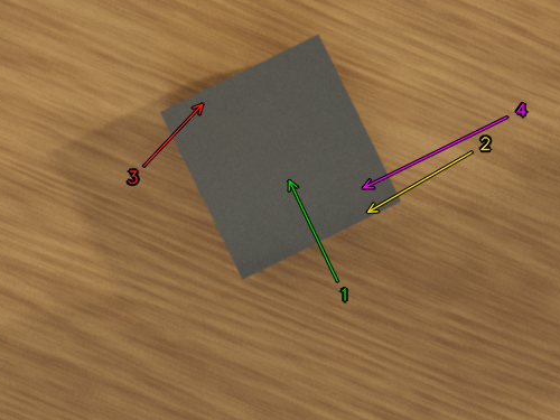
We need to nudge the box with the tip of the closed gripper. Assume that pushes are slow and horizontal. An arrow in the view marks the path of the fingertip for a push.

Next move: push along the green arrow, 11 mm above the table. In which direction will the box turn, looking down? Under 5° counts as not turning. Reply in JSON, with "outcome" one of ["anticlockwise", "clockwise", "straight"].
{"outcome": "straight"}

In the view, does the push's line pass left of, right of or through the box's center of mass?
Through it

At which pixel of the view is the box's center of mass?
(279, 157)

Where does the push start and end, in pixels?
From (337, 281) to (289, 180)
